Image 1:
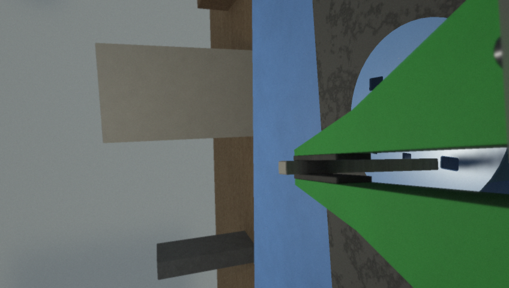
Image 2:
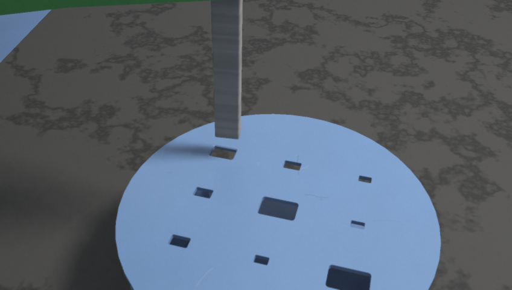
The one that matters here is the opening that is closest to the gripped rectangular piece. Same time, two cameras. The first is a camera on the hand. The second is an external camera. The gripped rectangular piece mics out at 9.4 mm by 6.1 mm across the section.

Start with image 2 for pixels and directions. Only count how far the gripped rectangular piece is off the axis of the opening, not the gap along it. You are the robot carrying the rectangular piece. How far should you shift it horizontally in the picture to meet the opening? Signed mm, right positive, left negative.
-2.2 mm
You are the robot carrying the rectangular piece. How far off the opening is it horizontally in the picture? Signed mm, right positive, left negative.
+2.2 mm
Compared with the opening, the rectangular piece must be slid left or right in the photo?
Left
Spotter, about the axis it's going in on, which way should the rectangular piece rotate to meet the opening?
Clockwise
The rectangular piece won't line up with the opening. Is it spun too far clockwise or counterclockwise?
It's spun 8.3° too far counterclockwise.
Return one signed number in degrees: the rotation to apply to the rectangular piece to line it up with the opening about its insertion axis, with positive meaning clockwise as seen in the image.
8.3
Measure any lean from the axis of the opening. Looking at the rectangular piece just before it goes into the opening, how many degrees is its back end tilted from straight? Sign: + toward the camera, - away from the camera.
+3.2°
